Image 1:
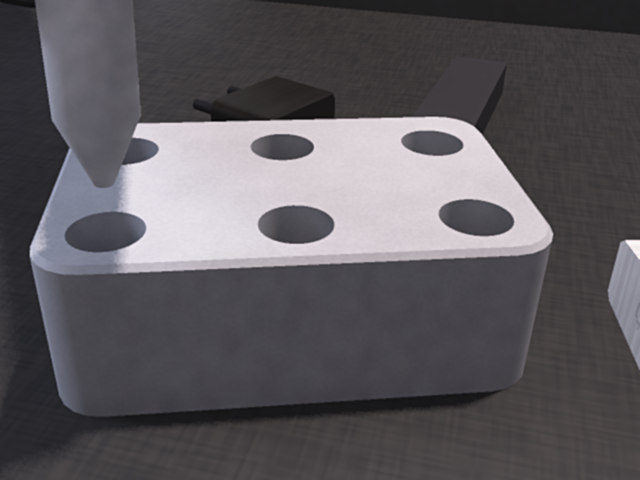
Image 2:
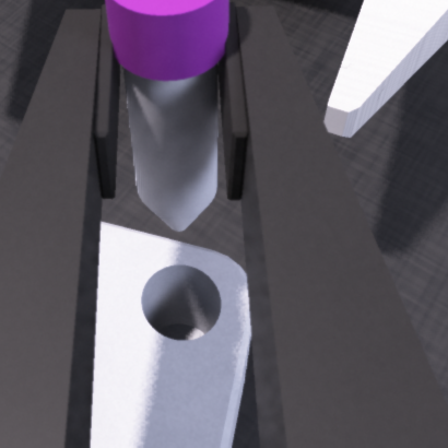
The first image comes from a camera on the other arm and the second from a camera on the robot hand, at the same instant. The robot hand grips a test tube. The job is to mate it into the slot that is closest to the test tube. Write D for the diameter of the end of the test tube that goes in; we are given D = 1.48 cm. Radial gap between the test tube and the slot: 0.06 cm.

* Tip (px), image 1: (104, 183)
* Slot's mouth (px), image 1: (106, 231)
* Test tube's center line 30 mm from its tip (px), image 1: (86, 18)
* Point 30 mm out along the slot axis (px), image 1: (85, 88)
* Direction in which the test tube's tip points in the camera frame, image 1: [-0.06, 0.84, 0.54]
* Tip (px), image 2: (178, 223)
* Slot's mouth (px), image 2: (180, 301)
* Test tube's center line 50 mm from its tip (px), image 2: (168, 41)
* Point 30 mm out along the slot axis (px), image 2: (181, 222)
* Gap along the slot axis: 15 mm
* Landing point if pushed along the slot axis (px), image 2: (178, 261)
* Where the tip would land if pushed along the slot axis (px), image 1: (114, 252)
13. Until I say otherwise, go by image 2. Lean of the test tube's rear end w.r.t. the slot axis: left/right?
Left
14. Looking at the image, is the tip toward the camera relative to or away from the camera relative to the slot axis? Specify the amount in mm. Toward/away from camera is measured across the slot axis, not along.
Away, 9 mm
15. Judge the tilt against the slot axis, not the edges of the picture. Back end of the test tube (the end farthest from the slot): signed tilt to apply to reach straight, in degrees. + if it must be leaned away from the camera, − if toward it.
-2°
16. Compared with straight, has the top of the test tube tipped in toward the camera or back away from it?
It has tipped 2 degrees back away from the camera.
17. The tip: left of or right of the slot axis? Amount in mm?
0 mm
